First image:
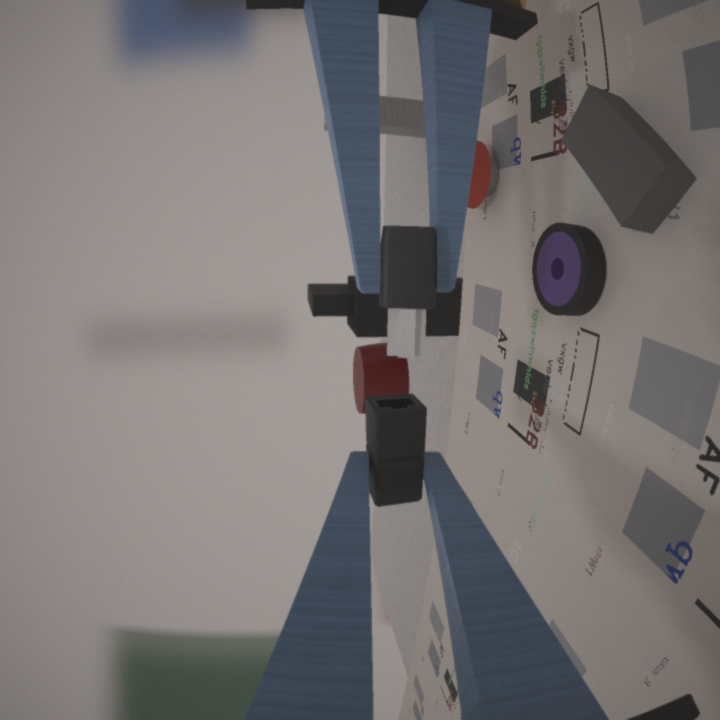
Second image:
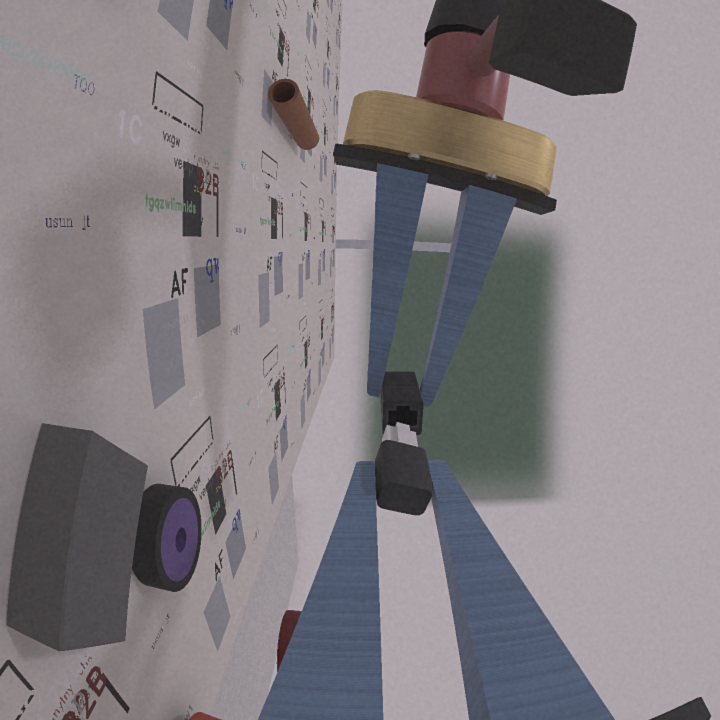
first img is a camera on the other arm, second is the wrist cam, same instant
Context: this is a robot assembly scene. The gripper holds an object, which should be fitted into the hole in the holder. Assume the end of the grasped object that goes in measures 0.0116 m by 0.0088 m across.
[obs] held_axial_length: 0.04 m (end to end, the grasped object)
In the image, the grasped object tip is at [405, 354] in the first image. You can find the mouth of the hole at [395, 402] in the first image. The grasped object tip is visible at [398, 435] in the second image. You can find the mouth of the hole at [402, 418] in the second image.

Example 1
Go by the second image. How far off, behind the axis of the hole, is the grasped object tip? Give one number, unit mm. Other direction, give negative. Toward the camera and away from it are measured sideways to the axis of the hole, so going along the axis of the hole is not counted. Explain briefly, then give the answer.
The second image: tip at [398, 435], hole at [402, 418]
The first image: tip at [405, 354], hole at [395, 402]
Let g be the gap along the axis, d the offset away from the second image's camera, and s the offset to the right in the second image
s ≈ -2.6 mm
In the second image it looks 6.3 mm out along the axis: 0.47 g + 0.88 d + 0.01 s = 6.3
In the first image it looks 15.3 mm out along the axis: 0.94 g + 0.3 d - 0.14 s = 15.3
Solving: g = 16.4 mm, d = -1.6 mm
Answer: -1.6

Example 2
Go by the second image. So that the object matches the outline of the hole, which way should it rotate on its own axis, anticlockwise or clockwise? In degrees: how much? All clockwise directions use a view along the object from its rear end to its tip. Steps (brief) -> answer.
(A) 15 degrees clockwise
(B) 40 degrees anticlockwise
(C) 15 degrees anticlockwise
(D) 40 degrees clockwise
Across its tip, its midline runs from [384, 431] to [412, 438]
Matched to the hole, that would run from [383, 435] to [413, 435]
So it's rolled about 15° clockwise
Answer: C

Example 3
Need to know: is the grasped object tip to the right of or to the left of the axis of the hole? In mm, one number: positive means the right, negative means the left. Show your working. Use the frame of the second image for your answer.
Tip at [398, 435], hole at [402, 418]
Gap along the axis ≈ 16.3 mm
Pushed straight in, it lands at [396, 416]
Its miss has a component of 6.3 px to the left
Scale that way ≈ 2.37 px/mm
Offset = 6.3 / 2.37 = 2.7 mm
Answer: -2.7
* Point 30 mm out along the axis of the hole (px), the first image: [396, 310]
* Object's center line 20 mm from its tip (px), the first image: [407, 290]
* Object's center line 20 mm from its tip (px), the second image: [401, 464]
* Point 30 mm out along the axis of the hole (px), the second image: [408, 456]
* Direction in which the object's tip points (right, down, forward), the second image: [0.04, -0.33, 0.94]
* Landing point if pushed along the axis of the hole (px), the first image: [404, 402]

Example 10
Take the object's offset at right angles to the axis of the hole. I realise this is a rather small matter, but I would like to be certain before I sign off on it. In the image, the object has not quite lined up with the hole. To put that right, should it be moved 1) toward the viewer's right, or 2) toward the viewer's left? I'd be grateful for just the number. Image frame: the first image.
2
